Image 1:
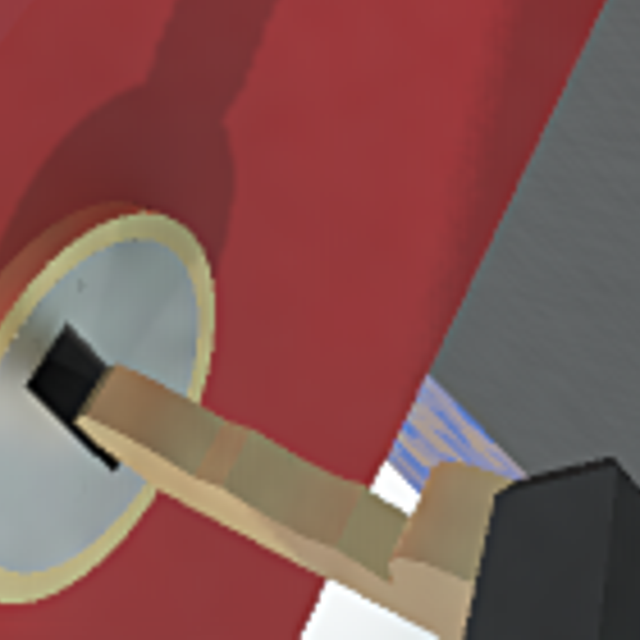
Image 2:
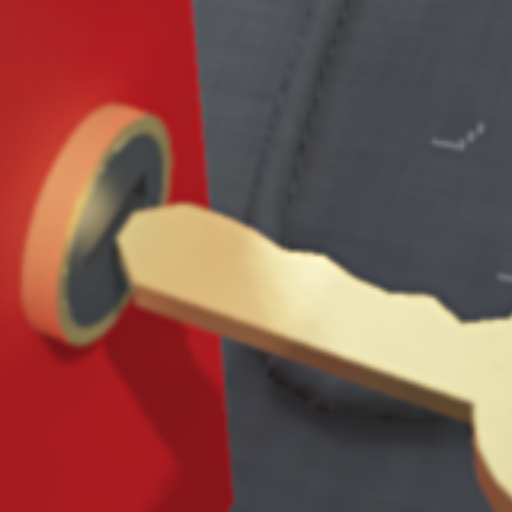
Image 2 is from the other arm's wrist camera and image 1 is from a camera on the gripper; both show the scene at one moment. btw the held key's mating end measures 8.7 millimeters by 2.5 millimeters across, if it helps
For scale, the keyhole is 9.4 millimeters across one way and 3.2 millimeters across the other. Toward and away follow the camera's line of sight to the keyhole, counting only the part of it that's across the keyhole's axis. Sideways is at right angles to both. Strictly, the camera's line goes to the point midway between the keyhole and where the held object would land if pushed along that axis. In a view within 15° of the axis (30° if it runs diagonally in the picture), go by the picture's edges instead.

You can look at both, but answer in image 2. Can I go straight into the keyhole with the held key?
Yes. It's lined up and straight, so push it straight in.
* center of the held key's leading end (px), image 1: (102, 406)
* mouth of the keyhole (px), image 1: (89, 398)
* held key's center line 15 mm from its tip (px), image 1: (277, 494)
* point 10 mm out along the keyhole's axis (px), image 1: (200, 454)
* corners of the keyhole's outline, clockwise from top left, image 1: (65, 321), (151, 409), (113, 474), (23, 386)
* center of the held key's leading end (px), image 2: (127, 236)
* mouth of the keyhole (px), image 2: (115, 230)
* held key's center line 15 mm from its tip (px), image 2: (317, 302)
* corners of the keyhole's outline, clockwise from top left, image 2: (144, 170), (147, 199), (86, 290), (82, 262)
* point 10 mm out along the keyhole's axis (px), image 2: (240, 272)
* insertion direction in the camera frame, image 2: [-0.90, -0.27, 0.33]
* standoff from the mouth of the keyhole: 1.1 mm
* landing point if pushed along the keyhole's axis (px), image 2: (114, 232)
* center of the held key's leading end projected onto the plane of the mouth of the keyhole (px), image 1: (91, 400)
